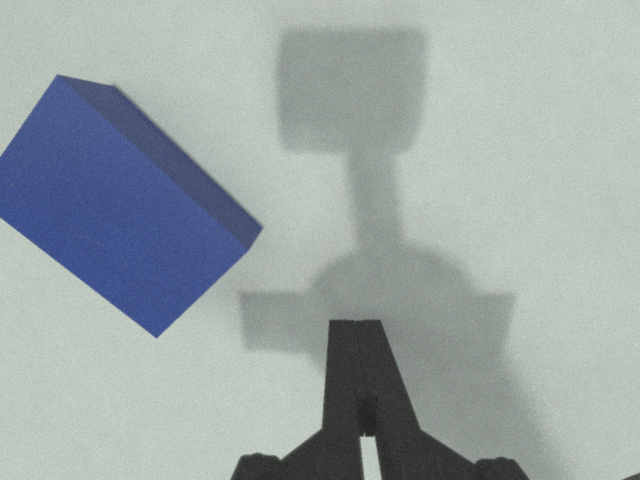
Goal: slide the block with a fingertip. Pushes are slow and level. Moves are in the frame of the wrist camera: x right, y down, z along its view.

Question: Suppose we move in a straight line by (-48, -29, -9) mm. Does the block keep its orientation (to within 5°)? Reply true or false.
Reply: true
